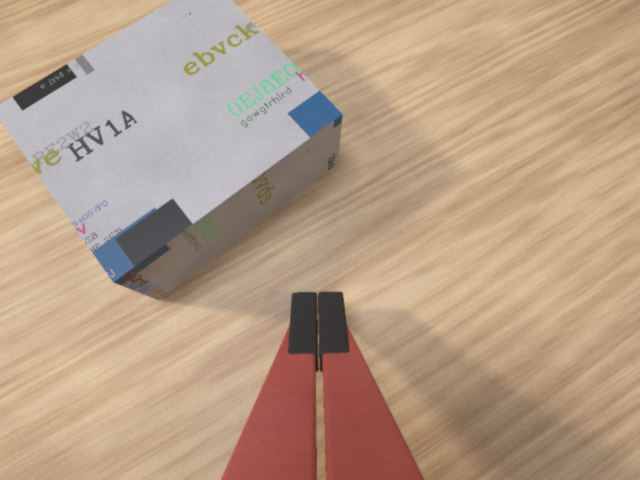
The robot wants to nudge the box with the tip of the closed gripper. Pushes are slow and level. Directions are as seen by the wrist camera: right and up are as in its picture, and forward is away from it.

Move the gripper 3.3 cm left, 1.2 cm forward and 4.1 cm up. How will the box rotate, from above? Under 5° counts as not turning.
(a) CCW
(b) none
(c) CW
b

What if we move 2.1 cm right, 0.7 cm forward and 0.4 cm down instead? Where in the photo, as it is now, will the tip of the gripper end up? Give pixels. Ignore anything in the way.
(378, 308)

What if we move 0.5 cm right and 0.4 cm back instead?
(332, 302)

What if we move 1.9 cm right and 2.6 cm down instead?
(377, 381)
